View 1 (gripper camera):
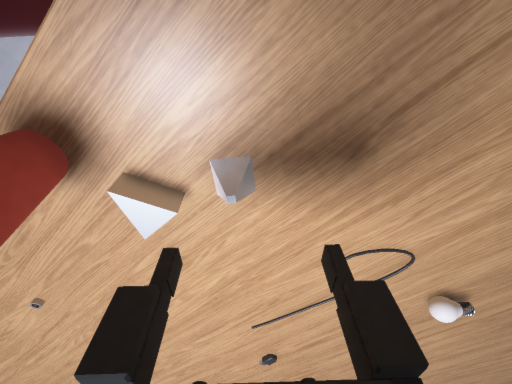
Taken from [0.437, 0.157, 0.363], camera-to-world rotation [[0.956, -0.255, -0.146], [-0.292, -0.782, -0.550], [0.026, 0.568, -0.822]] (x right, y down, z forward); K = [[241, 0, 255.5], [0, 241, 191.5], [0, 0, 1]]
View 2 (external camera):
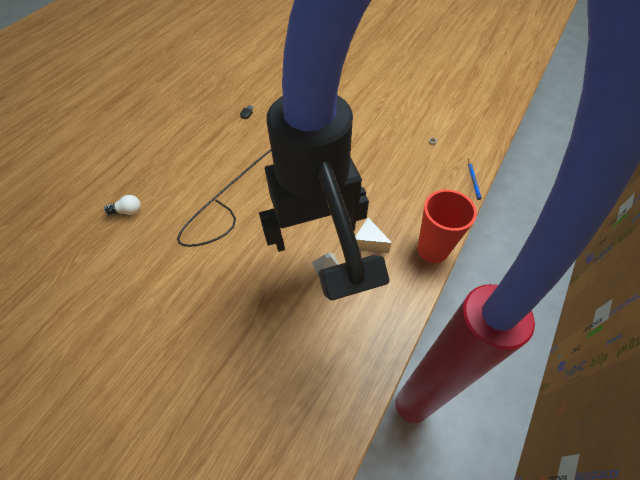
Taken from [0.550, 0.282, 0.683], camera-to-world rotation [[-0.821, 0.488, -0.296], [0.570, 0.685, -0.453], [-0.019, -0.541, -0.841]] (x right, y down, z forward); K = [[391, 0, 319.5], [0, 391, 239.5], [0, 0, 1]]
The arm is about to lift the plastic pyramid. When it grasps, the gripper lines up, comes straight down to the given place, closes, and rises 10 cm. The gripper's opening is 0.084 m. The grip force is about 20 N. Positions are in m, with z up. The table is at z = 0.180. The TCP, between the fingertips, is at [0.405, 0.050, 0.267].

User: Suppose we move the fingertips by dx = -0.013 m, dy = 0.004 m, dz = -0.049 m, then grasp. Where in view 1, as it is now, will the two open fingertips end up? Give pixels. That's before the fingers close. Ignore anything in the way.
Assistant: [177, 205] and [288, 203]

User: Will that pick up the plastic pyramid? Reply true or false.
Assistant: false

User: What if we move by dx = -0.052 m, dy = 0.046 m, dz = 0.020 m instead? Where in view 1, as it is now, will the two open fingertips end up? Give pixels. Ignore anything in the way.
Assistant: [15, 250] and [204, 246]

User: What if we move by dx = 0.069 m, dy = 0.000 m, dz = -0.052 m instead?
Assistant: [284, 178] and [399, 177]

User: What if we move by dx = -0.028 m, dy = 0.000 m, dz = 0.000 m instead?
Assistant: [139, 265] and [277, 262]

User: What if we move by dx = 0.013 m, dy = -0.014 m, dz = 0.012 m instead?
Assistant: [207, 283] and [353, 280]

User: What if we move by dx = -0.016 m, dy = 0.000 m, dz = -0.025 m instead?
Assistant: [167, 232] and [289, 229]

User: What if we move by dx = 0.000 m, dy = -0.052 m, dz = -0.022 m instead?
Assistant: [218, 275] and [324, 273]

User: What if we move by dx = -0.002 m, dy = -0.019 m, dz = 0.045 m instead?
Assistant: [173, 354] and [346, 349]
